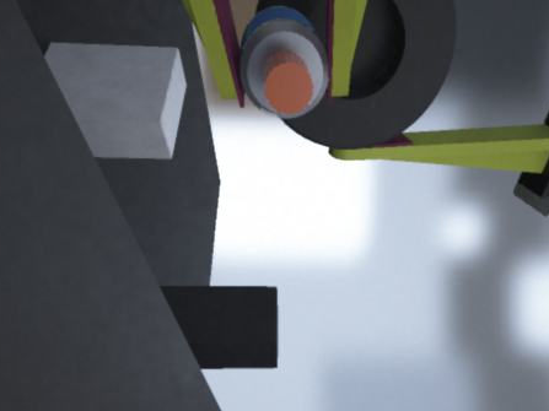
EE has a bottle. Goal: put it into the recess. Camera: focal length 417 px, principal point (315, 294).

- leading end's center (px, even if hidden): (280, 51)
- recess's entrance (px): (354, 46)
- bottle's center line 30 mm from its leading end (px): (287, 81)
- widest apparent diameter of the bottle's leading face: 74 px
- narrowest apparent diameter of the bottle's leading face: 65 px
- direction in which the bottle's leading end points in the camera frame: [-0.12, -0.68, 0.72]

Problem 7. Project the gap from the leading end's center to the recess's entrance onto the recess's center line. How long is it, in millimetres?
Can't tell exactly from nearly end-on: roughly 0 to 6 mm. A look from the side would settle it.
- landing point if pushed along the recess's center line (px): (280, 49)

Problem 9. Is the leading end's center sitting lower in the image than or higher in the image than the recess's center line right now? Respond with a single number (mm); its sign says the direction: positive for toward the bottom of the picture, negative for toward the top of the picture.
1

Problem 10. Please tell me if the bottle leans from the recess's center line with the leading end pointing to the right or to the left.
left

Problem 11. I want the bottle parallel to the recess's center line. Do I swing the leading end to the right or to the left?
right
